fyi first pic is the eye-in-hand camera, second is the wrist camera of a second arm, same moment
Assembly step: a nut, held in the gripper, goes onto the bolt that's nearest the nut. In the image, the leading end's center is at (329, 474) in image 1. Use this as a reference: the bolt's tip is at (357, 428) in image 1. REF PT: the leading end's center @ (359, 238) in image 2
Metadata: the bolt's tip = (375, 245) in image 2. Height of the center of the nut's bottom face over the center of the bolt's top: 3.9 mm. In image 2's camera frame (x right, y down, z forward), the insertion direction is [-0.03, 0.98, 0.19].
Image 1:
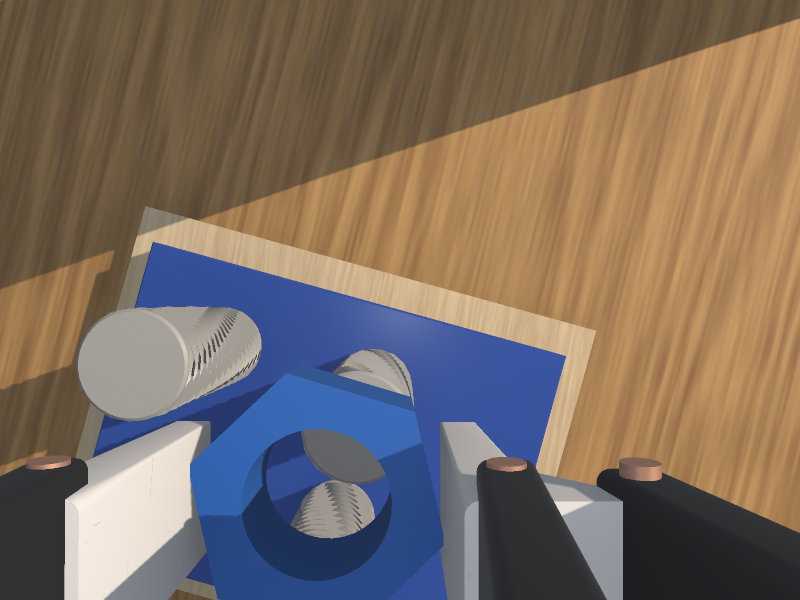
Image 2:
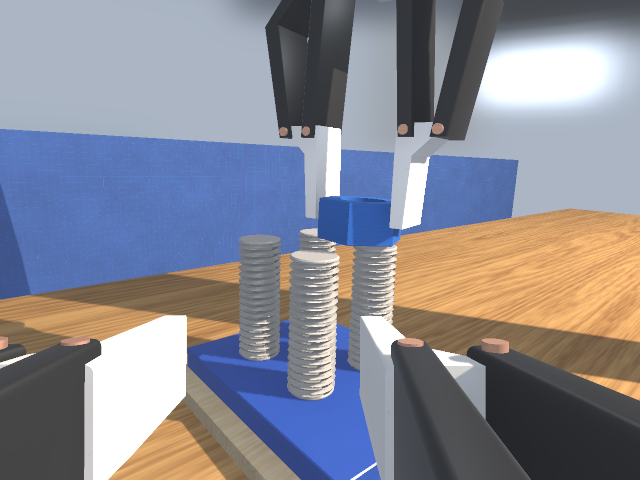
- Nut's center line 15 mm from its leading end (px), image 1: (320, 495)
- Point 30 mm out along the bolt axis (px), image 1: (343, 465)
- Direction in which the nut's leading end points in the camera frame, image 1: [-0.01, 0.03, 1.00]
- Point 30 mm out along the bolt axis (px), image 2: (378, 188)
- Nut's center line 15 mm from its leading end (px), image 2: (361, 210)
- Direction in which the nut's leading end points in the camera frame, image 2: [-0.06, 0.98, 0.18]
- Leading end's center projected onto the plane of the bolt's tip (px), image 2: (359, 246)
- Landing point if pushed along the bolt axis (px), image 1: (331, 469)

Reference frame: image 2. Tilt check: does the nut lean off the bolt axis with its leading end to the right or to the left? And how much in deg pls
1° left

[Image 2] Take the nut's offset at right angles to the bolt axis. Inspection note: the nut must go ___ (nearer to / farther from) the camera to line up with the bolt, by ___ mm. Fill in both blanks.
Farther from, 5 mm

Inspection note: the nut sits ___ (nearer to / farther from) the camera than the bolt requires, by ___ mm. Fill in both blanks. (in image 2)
Nearer to, 5 mm

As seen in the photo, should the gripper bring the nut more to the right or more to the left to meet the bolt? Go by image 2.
It should bring it more to the right.

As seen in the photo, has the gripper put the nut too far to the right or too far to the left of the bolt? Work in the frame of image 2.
It has put it too far to the left.

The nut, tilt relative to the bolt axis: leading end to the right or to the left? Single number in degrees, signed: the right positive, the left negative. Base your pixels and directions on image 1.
-1
